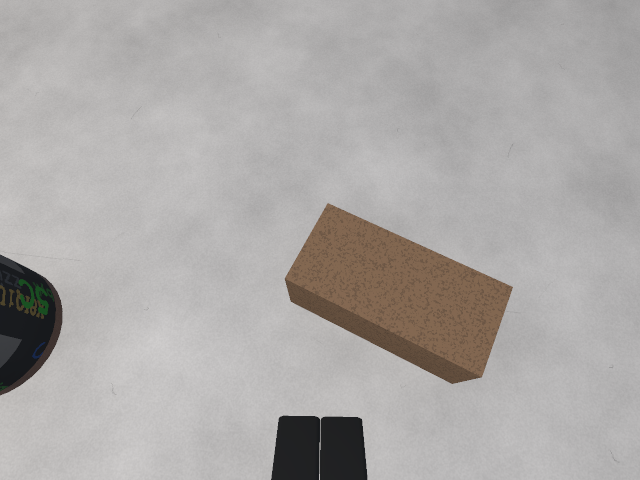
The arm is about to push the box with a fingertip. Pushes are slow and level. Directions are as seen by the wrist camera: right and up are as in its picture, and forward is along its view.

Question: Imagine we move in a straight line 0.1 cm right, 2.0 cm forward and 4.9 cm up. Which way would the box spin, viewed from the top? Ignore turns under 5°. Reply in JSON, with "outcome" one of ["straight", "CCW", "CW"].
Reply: {"outcome": "CW"}

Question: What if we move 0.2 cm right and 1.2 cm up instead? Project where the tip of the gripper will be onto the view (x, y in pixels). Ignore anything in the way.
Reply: (325, 386)
